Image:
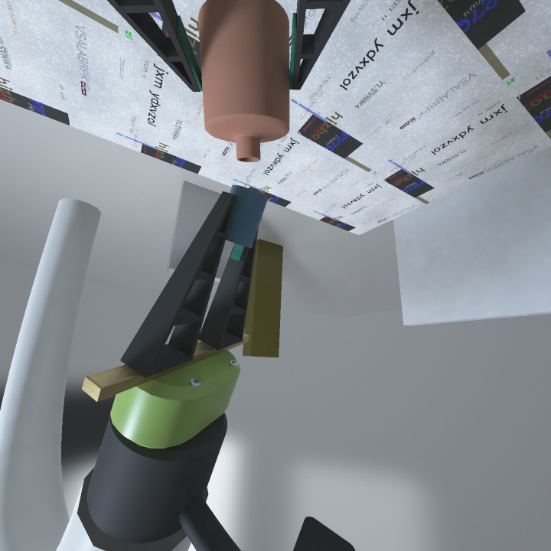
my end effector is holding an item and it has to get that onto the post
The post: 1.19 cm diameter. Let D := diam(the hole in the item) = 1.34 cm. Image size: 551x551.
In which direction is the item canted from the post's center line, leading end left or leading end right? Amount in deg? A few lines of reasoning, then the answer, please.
Leading end at (250, 192)
20 mm back along its center line: (237, 229)
If it were straight, that would be at (251, 232)
The difference has a component of 13.4 px left
At about 1.93 px/mm, that's 13.4 / 1.93 = 6.9 mm
Its back end leans asin(6.9 / 20) = 20° that way, so its leading end points right
Answer: right, 20°

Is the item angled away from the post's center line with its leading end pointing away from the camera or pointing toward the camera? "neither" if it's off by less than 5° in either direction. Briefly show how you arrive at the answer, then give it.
If it were straight, the item would be seen about 84° from end-on
It's seen about 81° from end-on
Its back end leans 84 - 81 = 3° toward the camera, so its leading end points away from the camera
Answer: neither
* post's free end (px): (248, 159)
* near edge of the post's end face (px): (248, 156)
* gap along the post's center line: 15.7 mm
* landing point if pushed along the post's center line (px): (249, 159)
